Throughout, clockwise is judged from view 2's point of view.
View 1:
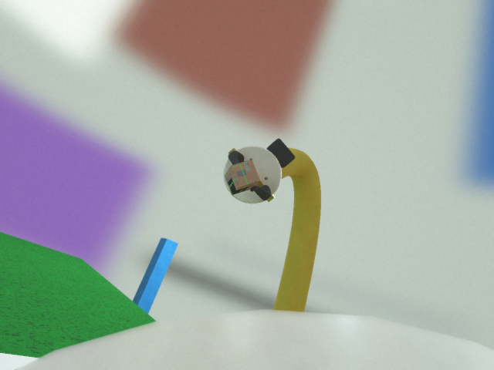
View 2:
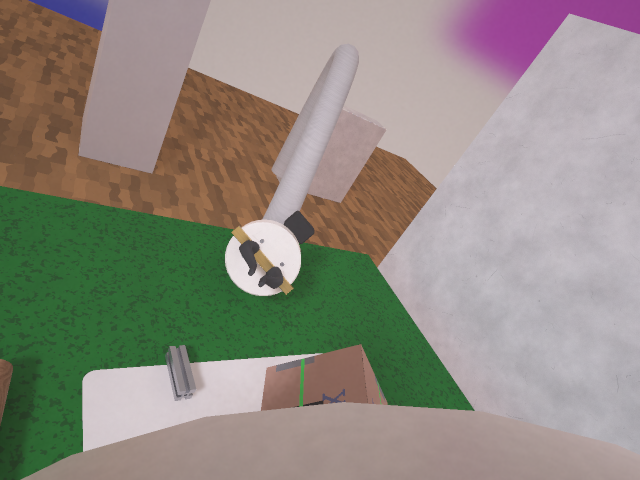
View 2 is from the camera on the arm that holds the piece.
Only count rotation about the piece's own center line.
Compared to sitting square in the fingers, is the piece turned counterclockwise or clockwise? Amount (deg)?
counterclockwise, 19 deg
